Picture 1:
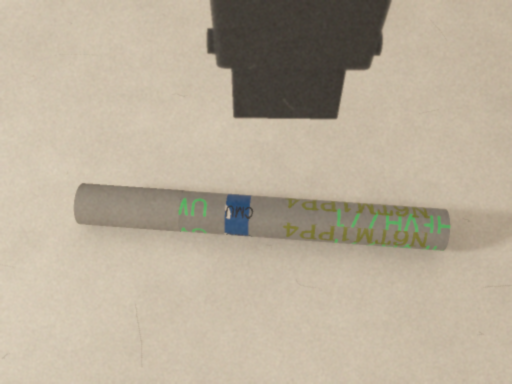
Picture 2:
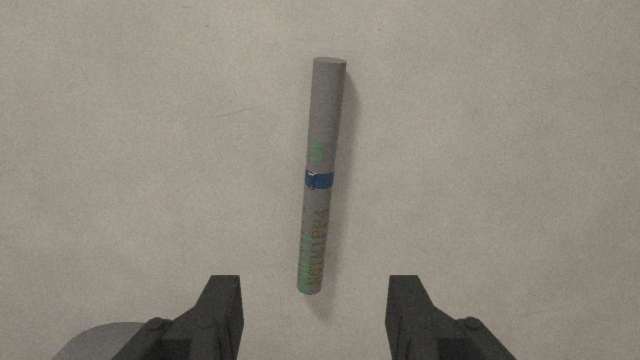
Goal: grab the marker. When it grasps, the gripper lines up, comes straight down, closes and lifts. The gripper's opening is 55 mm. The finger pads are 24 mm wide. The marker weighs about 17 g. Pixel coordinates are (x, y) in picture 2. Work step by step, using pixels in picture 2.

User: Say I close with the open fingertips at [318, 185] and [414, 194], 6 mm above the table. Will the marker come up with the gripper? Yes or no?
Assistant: Way in: a finger hits the marker at [320, 174].
Answer: No
